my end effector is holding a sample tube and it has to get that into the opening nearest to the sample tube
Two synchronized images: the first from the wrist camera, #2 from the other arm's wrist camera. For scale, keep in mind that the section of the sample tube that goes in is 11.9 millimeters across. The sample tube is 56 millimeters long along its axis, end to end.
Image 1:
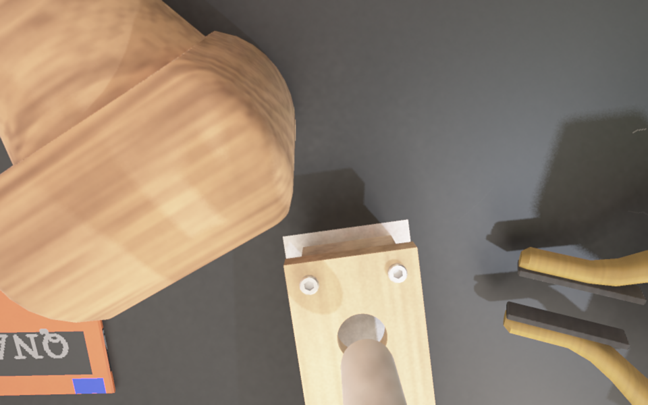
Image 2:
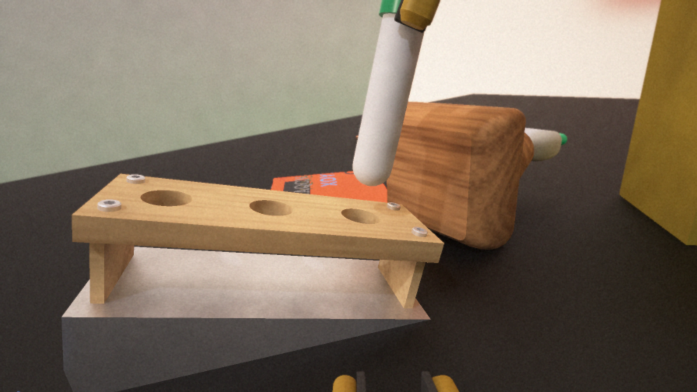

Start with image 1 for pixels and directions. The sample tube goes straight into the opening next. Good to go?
Yes. It's lined up and straight, so push it straight in.

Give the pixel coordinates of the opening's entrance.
(362, 337)

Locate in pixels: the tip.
(365, 355)

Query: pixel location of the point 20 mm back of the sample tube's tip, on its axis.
(373, 400)

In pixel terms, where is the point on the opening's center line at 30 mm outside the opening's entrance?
(373, 400)

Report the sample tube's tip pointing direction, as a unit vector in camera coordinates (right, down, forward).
[0.00, -0.16, 0.99]

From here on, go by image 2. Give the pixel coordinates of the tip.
(368, 185)

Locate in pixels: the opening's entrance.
(360, 216)

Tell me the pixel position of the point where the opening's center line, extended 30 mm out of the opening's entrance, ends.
(381, 120)

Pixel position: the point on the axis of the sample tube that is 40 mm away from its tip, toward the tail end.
(398, 46)

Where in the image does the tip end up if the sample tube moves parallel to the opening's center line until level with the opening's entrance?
(361, 216)

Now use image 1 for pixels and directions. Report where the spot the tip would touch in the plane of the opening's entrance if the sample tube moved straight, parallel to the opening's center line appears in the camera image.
(362, 336)
